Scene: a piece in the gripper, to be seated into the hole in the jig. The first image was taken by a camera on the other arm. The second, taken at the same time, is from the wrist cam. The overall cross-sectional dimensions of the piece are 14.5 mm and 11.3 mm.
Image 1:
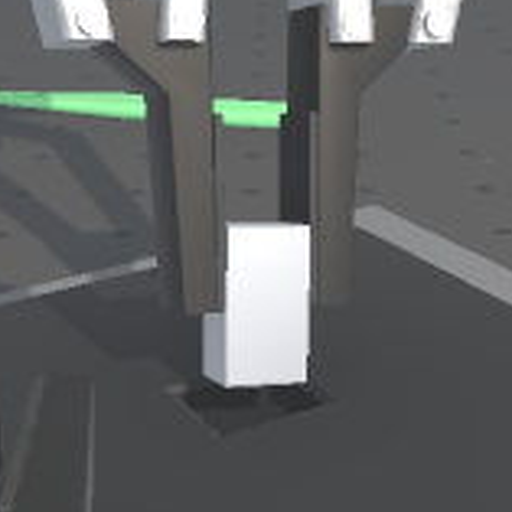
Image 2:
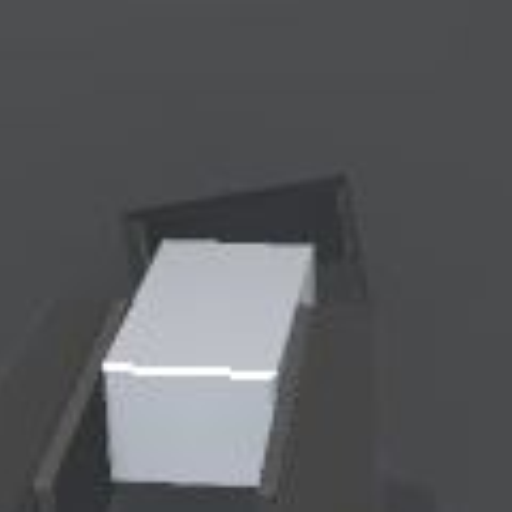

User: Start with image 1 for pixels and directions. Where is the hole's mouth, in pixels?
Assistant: [249, 394]
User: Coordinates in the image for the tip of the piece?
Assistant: [254, 380]
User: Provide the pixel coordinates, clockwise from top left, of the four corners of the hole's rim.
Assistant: [173, 389], [272, 360], [326, 399], [222, 431]
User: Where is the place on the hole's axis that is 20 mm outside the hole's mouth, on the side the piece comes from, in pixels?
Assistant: [247, 287]
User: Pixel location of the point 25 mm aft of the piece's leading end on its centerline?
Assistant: [257, 233]
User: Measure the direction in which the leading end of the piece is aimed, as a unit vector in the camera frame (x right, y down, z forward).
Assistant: [-0.01, 0.99, 0.17]
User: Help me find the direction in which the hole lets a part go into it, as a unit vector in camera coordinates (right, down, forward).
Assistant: [0.03, 0.88, 0.47]
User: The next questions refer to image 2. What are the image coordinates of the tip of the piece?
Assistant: [240, 293]
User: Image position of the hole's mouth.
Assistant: [251, 289]
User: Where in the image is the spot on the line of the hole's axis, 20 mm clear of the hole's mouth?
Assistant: [248, 324]
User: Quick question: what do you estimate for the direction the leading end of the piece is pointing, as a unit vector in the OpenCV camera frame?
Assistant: [0.03, -0.43, 0.90]
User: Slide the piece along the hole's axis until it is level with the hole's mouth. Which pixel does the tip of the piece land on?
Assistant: [241, 289]
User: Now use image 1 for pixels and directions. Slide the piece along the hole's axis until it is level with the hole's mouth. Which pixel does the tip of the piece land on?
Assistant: [254, 392]
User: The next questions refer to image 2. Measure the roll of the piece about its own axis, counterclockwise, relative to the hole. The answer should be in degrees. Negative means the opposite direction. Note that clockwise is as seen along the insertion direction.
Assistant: -10
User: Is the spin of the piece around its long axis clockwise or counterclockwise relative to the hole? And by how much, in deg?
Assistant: clockwise, 10°
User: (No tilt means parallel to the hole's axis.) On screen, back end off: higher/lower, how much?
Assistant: Lower, 16°
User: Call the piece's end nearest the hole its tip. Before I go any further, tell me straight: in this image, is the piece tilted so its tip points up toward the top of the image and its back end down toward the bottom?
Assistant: Yes
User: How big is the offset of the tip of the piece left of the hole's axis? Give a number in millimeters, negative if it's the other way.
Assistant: 1.1
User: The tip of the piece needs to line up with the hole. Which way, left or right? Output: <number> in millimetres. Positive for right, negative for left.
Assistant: 1.1
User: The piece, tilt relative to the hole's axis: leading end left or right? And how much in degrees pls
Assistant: right, 8°
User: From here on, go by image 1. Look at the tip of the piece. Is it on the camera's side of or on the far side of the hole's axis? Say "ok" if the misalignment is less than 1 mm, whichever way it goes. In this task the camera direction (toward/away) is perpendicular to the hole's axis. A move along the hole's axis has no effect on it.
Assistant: ok
